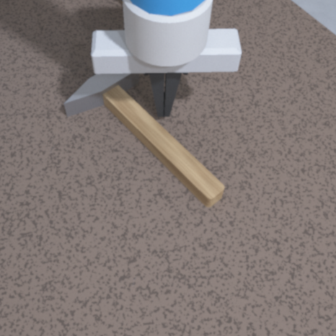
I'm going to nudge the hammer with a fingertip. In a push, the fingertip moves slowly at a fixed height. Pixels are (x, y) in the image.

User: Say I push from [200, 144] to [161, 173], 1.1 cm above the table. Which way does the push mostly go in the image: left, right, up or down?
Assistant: left

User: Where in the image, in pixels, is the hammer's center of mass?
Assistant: [112, 91]

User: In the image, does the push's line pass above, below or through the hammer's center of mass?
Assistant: Below it

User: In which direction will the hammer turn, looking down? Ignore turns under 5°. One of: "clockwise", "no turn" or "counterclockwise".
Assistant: clockwise
